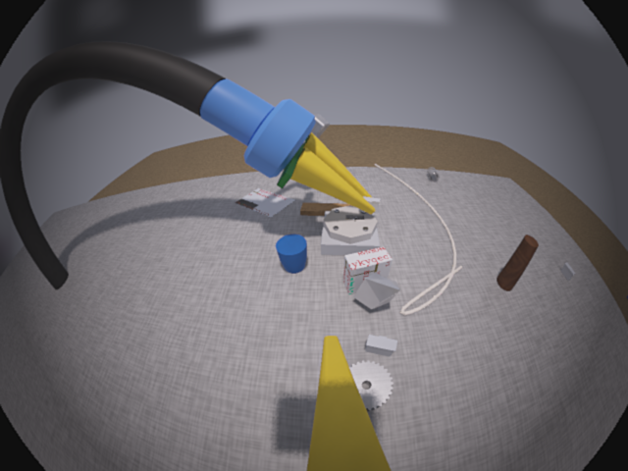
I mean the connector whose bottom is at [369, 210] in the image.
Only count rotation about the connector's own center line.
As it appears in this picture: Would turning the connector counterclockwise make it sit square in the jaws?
Yes
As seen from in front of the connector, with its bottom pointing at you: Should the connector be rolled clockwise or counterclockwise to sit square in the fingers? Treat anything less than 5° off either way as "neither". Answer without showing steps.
Clockwise
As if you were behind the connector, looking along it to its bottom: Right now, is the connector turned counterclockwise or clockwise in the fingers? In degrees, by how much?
Clockwise, 12°
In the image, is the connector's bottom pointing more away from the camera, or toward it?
Away
